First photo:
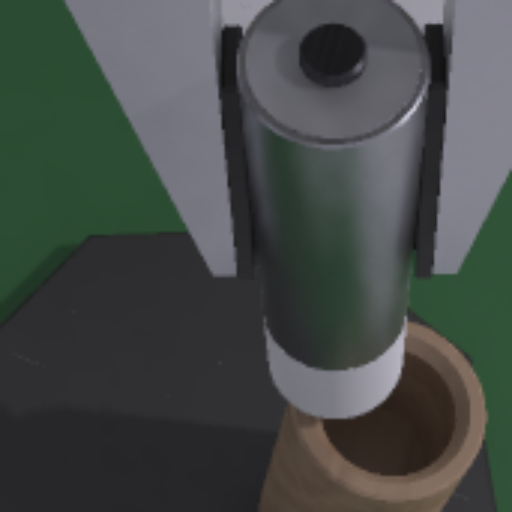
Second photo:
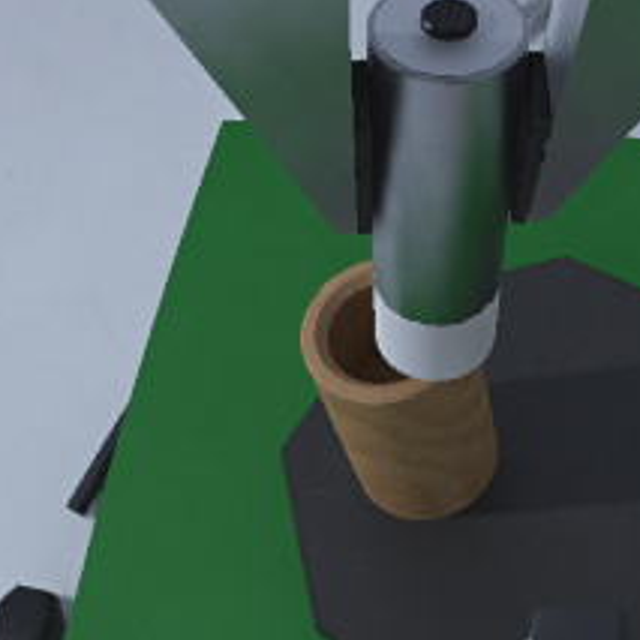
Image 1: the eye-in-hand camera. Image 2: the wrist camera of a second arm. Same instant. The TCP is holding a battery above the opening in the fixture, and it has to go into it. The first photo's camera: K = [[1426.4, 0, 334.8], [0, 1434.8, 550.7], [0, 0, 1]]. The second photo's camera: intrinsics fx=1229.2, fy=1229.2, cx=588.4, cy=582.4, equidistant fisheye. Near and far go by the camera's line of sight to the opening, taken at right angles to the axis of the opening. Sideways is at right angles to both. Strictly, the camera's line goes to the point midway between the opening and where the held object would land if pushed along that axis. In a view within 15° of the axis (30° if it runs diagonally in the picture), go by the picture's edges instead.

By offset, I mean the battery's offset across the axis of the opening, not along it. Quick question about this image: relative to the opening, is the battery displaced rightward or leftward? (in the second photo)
It's displaced rightward.
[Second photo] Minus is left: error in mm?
5.7 mm
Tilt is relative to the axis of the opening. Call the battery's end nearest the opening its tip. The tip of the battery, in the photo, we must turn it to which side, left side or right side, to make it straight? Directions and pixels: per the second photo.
right
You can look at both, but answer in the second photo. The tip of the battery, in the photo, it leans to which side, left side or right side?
left
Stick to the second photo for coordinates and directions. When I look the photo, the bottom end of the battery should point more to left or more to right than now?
right
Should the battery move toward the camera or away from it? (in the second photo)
away
